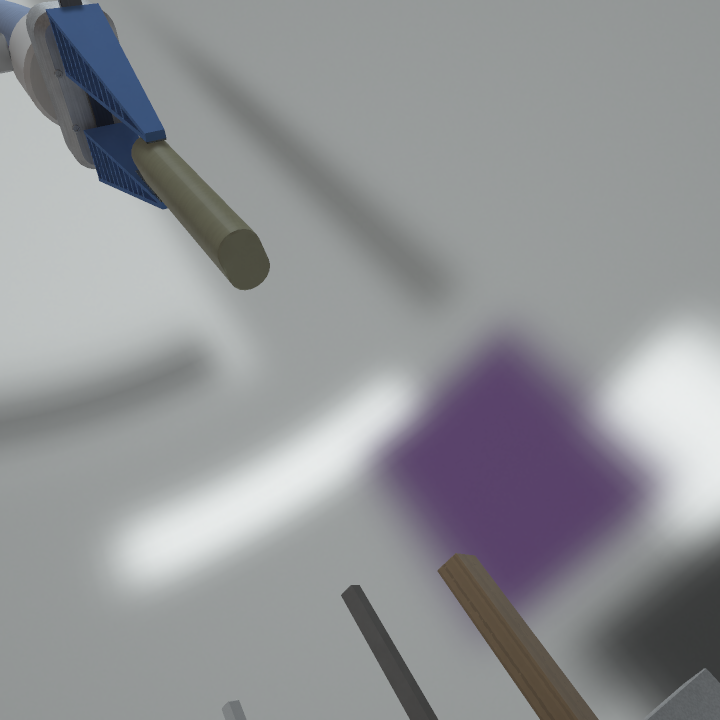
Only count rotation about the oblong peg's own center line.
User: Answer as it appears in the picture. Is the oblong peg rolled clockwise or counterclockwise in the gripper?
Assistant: counterclockwise
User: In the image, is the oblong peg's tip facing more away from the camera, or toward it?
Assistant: toward
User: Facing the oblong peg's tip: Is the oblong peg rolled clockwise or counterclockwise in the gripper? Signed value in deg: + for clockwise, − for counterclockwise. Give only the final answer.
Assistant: -16
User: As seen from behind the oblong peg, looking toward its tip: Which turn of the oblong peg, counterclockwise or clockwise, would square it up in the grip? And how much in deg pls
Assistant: counterclockwise, 16°
